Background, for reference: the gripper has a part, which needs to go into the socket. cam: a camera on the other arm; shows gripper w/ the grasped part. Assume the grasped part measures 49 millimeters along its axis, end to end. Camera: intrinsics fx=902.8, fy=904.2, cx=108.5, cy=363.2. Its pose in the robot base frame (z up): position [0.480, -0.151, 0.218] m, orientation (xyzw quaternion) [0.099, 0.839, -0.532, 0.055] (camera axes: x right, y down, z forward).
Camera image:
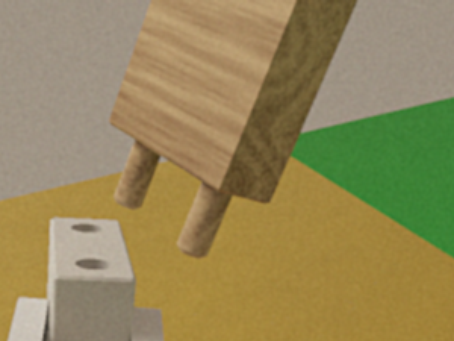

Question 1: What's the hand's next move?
Swing the part's rear end 16° left and 3° closer to the camera, pivoting on its leading end. Roll it 25° clockwise, as seen from its rear end. Shift the part 9 mm left and 7 mm farther from the camera. Then guide it straight in.

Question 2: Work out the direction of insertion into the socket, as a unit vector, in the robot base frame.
[0.26, -0.01, -0.97]

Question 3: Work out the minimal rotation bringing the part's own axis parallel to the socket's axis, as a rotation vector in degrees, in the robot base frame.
[0, 16, 0]

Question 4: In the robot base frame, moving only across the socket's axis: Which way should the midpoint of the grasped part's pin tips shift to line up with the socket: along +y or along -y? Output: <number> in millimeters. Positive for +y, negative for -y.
-8

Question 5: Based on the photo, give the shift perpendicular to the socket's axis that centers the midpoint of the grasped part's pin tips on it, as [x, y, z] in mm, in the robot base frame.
[8.0, -7.8, 2.2]
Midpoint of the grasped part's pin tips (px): x=156, y=228
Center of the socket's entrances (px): x=89, y=245
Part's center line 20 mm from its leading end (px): x=212, y=85
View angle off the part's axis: 78°
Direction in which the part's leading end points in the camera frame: [-0.34, 0.87, 0.36]
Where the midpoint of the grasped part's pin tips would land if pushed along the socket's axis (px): x=153, y=263
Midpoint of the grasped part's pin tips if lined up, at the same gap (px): x=91, y=210
